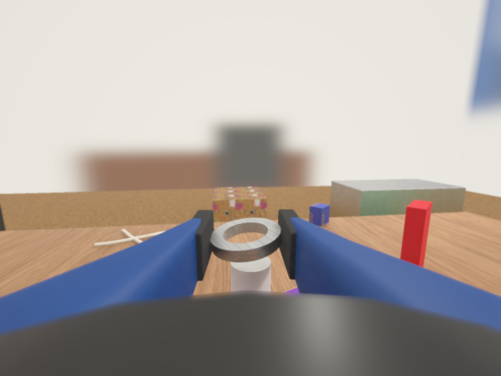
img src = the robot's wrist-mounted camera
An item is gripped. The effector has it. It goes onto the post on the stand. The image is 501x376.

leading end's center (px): (246, 242)
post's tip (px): (250, 261)
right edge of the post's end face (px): (270, 261)
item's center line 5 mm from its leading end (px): (245, 233)
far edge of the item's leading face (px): (246, 227)
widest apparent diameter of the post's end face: 40 px
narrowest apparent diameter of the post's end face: 20 px
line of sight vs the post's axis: 62°
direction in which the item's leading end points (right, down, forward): [0.12, 0.96, 0.26]
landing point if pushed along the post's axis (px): (247, 268)
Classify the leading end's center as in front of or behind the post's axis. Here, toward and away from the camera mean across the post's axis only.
in front
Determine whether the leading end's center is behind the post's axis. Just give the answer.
no
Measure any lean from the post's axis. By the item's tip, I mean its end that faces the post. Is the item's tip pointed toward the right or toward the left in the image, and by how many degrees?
Toward the right, 7°
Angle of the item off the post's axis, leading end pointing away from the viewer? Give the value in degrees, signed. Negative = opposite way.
+5
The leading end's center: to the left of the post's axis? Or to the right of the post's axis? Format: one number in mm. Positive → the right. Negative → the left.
-2
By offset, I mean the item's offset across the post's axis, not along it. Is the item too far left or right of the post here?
left
